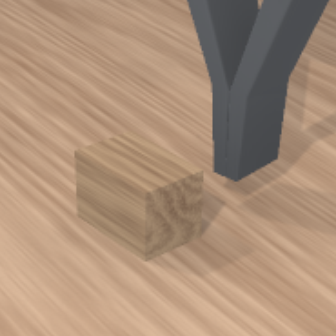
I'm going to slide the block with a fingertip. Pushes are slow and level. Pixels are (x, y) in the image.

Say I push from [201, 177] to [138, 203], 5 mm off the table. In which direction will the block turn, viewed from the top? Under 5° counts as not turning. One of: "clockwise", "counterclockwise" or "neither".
counterclockwise
